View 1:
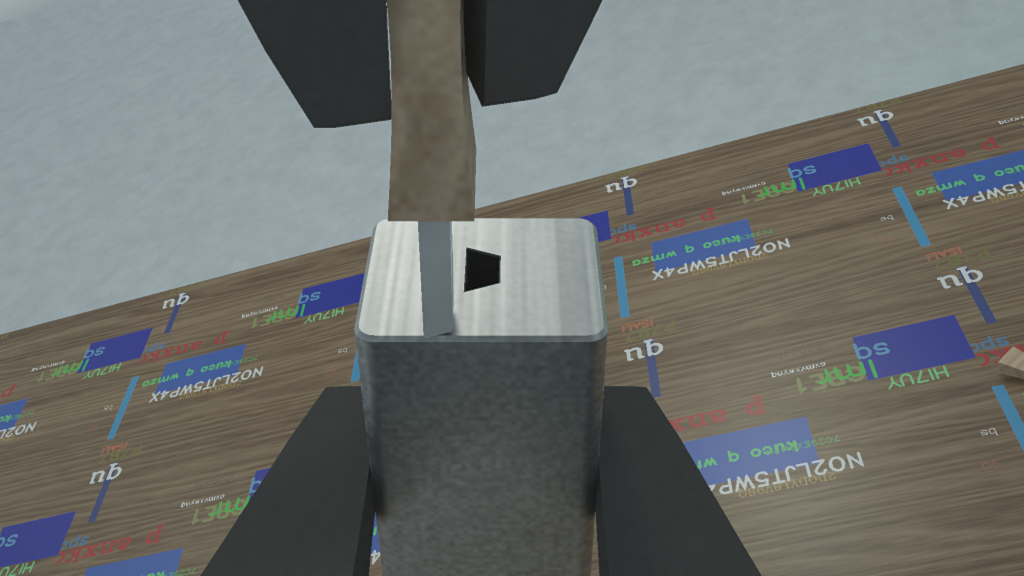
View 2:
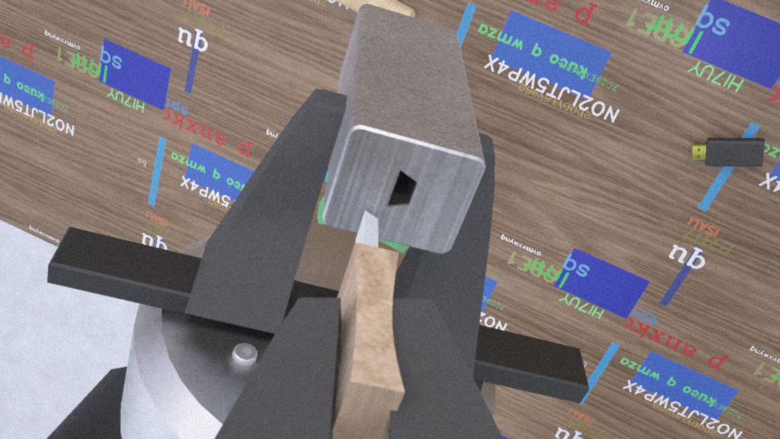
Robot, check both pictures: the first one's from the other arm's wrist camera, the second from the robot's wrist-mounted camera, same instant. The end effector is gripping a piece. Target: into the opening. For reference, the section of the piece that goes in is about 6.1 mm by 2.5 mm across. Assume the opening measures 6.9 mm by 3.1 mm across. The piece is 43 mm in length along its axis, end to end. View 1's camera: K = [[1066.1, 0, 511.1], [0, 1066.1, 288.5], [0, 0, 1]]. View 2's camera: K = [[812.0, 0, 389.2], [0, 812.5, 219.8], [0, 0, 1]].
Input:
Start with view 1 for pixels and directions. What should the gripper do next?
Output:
Move the piece 4.2 mm to the right and 7.7 mm away from the viewer. Then guide it straight in.
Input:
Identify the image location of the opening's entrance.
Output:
[482, 269]
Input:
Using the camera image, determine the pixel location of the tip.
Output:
[439, 319]
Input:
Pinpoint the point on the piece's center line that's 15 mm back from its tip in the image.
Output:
[434, 175]
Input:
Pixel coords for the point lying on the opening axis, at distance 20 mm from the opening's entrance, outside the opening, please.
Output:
[478, 77]
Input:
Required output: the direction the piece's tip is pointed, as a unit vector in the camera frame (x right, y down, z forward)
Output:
[-0.01, 0.80, 0.60]
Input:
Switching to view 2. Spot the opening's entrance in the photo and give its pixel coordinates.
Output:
[403, 191]
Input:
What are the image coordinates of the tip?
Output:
[367, 225]
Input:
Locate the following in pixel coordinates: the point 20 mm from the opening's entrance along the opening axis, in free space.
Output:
[405, 263]
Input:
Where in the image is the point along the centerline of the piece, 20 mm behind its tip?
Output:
[366, 300]
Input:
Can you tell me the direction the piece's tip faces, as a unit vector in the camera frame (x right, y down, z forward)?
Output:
[-0.02, -0.55, 0.84]
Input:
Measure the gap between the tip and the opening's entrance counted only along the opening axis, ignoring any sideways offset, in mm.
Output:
0.2
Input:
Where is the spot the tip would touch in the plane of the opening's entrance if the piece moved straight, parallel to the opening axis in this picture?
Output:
[367, 224]
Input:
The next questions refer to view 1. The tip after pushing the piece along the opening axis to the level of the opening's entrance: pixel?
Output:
[439, 320]
